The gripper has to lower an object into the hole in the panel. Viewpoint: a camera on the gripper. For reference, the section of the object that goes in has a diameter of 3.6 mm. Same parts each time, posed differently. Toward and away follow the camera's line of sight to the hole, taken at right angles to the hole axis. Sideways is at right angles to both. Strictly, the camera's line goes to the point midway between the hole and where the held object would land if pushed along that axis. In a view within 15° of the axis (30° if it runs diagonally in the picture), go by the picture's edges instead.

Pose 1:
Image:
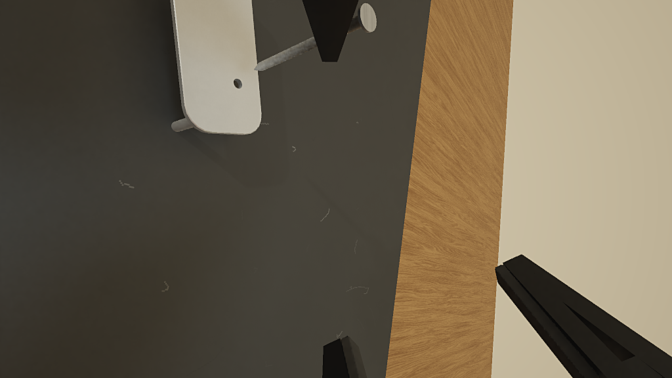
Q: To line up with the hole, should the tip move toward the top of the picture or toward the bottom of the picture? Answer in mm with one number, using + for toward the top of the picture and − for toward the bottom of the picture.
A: -3
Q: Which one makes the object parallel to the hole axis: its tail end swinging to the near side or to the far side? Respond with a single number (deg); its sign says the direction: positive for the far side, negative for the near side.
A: +5.0
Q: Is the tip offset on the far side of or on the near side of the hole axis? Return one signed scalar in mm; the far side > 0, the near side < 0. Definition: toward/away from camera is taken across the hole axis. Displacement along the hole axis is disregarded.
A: -1
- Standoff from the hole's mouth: 17 mm

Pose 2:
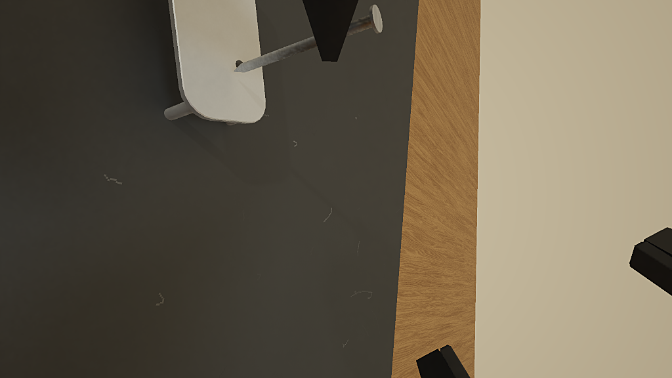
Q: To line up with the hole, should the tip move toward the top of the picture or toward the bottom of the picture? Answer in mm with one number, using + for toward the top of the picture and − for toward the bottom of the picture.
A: +1
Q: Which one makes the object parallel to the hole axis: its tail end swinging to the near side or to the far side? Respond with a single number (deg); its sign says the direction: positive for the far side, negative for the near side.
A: -4.8
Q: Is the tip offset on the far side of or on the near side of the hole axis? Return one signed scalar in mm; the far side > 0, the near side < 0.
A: -6
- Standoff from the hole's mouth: 2 mm

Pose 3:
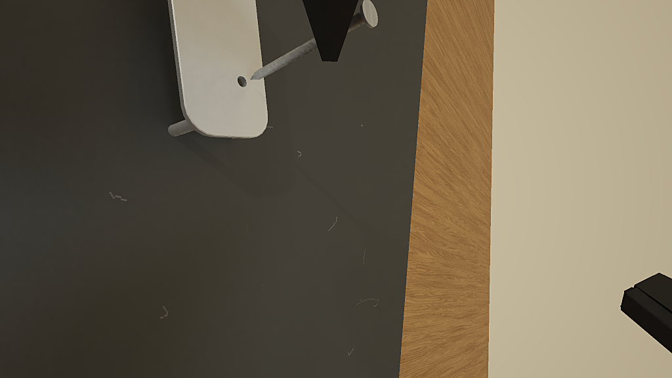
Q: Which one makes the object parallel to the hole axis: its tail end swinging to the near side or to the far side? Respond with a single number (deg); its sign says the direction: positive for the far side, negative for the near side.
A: +2.2
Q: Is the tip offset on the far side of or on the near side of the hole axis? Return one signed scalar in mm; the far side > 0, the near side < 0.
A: +3
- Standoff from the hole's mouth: 2 mm

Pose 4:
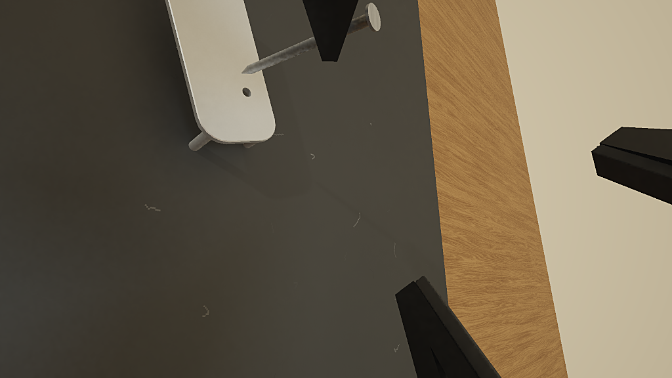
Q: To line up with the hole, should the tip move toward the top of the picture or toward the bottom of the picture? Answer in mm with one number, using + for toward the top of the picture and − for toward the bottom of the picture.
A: -7
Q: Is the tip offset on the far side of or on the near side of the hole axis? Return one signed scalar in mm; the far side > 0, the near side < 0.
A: -7
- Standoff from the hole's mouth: 14 mm

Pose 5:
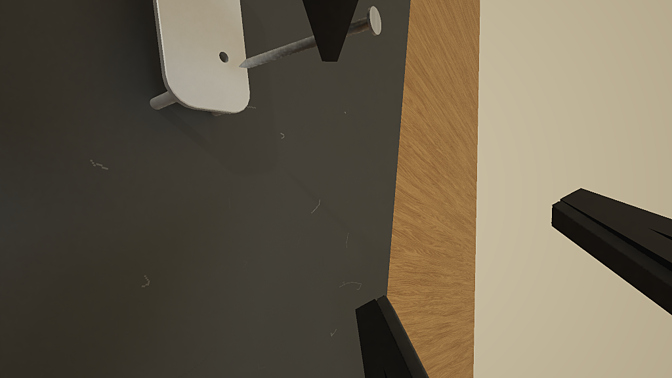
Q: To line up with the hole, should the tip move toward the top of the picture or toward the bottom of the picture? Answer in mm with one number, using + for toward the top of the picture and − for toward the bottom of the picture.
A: +6
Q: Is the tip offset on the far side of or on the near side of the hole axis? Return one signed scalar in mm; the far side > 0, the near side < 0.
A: -5
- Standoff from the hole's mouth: 12 mm

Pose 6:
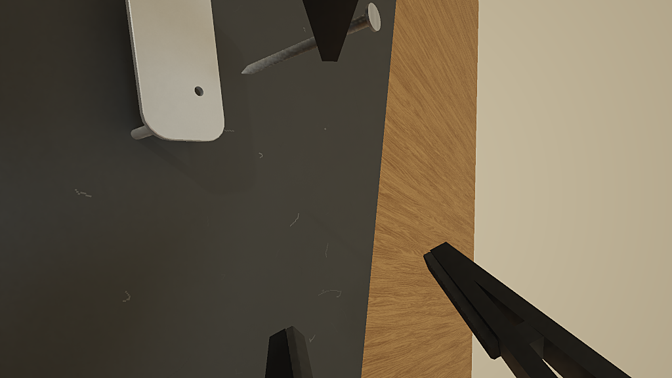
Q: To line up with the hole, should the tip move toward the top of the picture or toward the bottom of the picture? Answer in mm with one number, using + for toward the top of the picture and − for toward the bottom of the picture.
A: 0
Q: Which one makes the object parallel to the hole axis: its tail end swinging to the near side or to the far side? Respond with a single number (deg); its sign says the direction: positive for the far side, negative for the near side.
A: 0.0
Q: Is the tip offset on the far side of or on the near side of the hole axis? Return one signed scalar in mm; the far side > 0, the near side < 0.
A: 0
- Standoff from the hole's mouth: 34 mm
